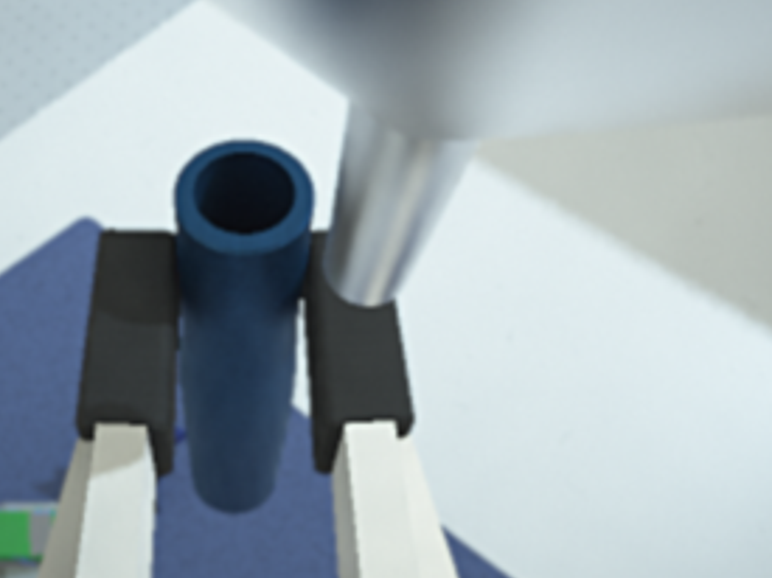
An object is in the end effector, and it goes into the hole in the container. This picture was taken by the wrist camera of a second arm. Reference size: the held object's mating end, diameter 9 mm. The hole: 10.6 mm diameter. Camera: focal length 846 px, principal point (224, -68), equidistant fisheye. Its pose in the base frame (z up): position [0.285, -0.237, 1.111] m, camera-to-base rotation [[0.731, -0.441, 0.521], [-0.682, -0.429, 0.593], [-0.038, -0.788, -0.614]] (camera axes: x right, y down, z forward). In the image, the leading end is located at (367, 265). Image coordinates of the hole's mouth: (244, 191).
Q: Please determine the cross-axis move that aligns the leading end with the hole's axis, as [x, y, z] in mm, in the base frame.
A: [3.7, 17.9, 0.4]
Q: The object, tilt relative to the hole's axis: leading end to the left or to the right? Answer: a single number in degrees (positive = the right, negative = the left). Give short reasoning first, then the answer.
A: Leading end at (367, 265)
20 mm back along its center line: (414, 120)
If it were straight, that would be at (407, 109)
The difference has a component of 7.3 px to the right
At about 15.65 px/mm, that's 7.3 / 15.65 = 0.5 mm
Its tail end leans asin(0.5 / 20) = 1° that way, so its leading end points to the left
So: -1
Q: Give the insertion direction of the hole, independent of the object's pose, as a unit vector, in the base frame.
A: [-0.03, 0.03, -1.00]
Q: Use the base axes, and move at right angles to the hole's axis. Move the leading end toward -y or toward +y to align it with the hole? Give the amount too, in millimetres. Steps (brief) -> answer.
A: Move to the right ≈ -11.9 mm, along [0.61, -0.79, -0.04]
Move away from the viewer ≈ 13.9 mm, along [0.79, 0.61, -0.01]
y: -11.9 × -0.79 + 13.9 × 0.61 = 17.9 mm
So: 17.9 mm +y
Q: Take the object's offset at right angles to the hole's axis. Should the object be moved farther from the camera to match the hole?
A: Yes
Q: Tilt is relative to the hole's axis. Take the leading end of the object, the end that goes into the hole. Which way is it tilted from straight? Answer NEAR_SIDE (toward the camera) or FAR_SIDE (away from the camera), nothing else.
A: FAR_SIDE
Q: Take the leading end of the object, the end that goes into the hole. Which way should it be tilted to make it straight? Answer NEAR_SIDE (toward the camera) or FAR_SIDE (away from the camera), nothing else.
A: NEAR_SIDE
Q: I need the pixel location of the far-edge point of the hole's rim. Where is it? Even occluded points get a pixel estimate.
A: (251, 151)
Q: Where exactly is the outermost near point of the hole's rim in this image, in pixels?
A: (236, 234)
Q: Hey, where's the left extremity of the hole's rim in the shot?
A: (193, 185)
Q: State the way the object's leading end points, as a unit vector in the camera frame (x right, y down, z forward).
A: [-0.02, 0.76, 0.65]
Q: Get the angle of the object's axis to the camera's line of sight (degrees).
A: 29
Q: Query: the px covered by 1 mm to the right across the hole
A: 9.8
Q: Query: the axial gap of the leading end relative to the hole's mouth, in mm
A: 11.5
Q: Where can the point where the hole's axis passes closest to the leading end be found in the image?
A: (246, 121)
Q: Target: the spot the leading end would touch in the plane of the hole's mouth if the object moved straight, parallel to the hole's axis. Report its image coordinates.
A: (350, 325)
